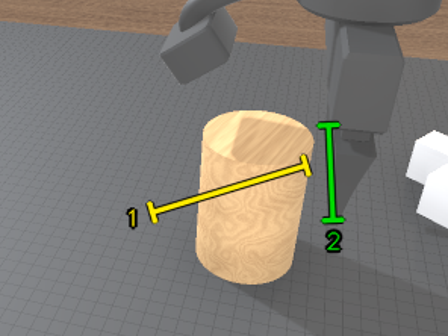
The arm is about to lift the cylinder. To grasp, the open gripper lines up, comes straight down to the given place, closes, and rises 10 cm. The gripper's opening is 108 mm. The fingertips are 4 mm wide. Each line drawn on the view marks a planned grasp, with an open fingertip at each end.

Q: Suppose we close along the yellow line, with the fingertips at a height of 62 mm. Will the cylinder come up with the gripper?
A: Yes
